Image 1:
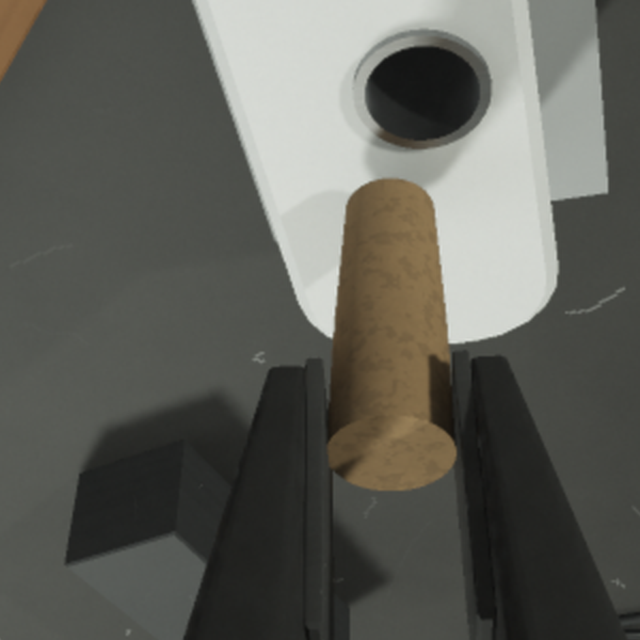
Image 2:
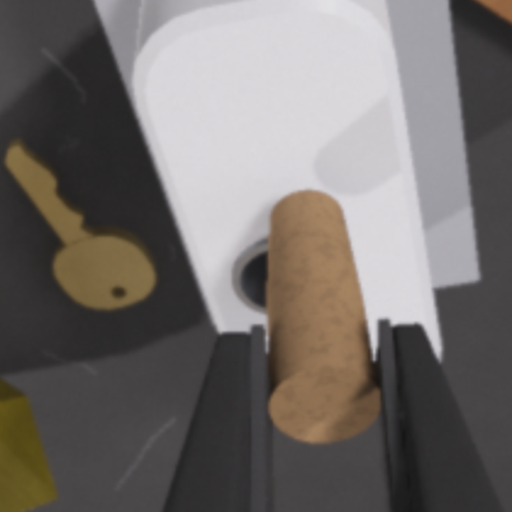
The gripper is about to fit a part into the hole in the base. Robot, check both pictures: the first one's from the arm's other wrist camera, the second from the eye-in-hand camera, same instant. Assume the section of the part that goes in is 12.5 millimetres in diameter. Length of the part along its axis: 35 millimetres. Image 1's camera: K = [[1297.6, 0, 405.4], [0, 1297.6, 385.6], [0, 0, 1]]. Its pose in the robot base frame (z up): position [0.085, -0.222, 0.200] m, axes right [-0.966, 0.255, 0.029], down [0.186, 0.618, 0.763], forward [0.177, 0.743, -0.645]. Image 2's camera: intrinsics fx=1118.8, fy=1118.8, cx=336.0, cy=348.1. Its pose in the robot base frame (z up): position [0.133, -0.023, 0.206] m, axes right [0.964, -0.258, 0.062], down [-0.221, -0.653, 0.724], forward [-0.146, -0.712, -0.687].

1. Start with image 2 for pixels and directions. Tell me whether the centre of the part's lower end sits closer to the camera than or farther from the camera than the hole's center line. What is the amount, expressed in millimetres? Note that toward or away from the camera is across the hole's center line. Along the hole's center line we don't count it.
closer, 14.3 mm
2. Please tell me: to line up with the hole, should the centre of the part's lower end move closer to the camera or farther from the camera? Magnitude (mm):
farther, 14.3 mm
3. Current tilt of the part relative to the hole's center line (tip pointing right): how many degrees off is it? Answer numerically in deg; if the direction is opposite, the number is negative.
-1.1
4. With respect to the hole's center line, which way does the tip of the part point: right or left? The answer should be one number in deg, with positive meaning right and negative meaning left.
-1.1
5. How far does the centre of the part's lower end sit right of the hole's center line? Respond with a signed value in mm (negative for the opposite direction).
+4.0
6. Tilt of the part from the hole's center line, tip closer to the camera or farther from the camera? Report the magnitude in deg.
farther, 1.8°
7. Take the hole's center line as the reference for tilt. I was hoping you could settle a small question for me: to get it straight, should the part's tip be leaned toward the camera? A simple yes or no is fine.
Yes
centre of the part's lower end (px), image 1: (390, 211)
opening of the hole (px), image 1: (422, 94)
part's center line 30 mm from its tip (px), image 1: (391, 413)
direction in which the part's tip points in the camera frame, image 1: [-0.01, -0.78, 0.62]
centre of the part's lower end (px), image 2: (306, 220)
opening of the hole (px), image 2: (282, 280)
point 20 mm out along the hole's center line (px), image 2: (287, 378)
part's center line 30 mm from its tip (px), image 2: (322, 373)
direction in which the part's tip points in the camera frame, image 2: [-0.08, -0.70, 0.71]
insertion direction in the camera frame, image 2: [-0.06, -0.72, 0.69]
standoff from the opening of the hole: 3.3 mm
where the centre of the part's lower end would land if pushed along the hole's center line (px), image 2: (305, 205)
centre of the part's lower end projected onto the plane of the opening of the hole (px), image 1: (389, 193)
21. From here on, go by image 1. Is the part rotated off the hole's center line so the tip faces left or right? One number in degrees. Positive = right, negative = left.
+1.1
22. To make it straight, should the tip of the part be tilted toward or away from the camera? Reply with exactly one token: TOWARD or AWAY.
AWAY
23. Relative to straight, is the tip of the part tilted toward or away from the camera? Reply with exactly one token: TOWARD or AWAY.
TOWARD
